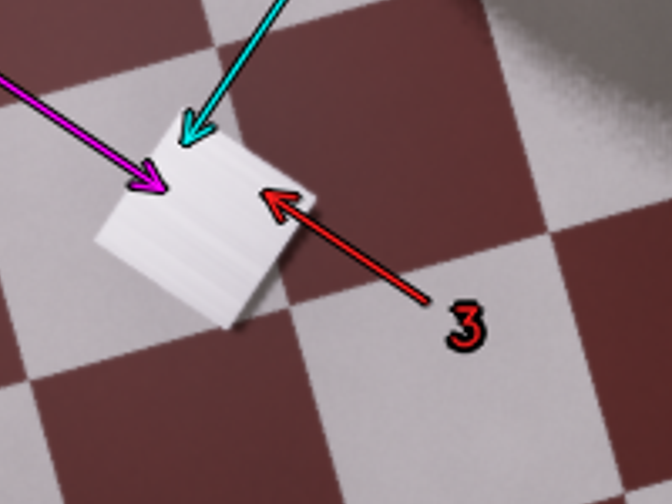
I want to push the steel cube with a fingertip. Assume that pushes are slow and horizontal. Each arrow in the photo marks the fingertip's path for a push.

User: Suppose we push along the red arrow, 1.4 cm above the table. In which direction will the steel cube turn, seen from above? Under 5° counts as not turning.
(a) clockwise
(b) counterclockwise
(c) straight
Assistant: b
